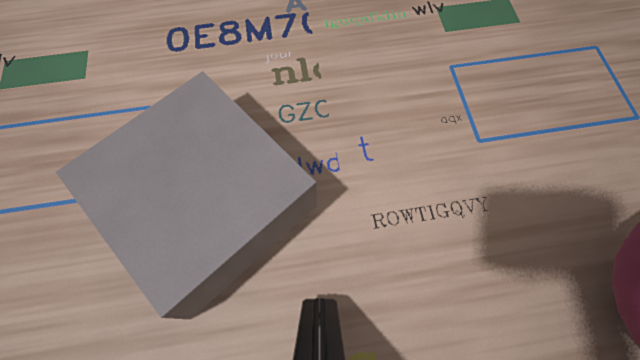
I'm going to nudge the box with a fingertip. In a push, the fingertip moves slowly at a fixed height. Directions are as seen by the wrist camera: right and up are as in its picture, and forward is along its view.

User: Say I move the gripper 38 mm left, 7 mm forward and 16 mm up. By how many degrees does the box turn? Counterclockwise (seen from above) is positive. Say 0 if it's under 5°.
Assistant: -11

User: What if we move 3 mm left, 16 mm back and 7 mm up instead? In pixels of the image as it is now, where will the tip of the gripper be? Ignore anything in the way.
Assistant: [309, 299]
